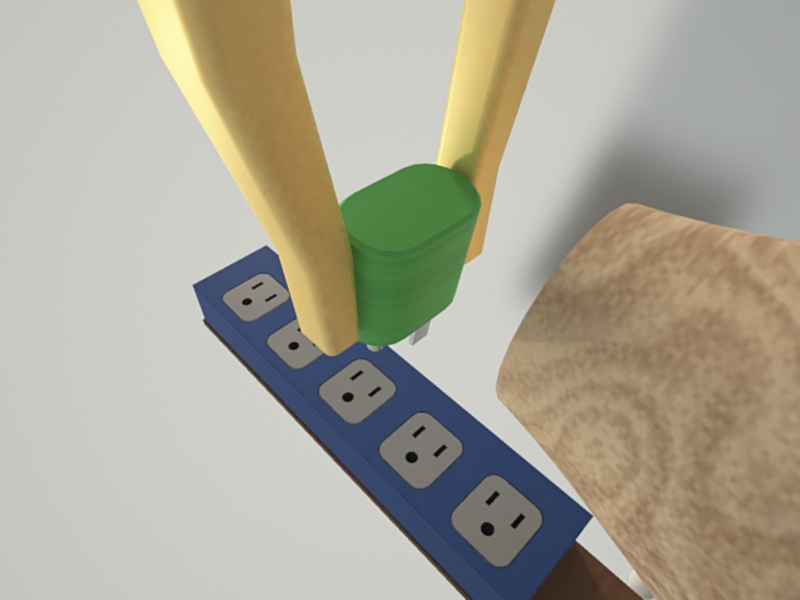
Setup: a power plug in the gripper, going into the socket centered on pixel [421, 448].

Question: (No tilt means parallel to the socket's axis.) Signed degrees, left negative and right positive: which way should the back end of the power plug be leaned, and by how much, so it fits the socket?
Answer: -5.1°

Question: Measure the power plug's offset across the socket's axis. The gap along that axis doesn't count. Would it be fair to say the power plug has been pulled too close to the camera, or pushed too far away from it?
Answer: pulled

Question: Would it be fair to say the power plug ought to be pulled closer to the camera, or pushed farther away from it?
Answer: pushed

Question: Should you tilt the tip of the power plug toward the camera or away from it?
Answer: toward

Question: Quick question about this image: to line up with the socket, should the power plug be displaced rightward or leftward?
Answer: It should be displaced rightward.

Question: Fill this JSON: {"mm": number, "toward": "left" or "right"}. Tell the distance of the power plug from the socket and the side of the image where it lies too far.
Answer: {"mm": 13.4, "toward": "left"}

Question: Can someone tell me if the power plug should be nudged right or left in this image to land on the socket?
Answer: It should be nudged right.
